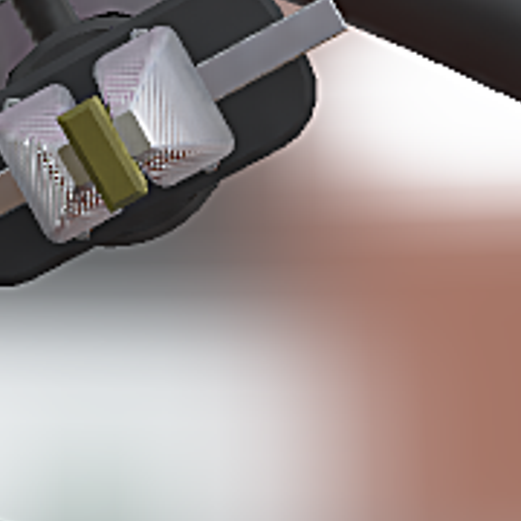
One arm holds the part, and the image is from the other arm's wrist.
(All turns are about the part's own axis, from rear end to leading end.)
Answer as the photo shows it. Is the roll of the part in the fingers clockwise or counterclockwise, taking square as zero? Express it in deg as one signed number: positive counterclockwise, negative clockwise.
+1
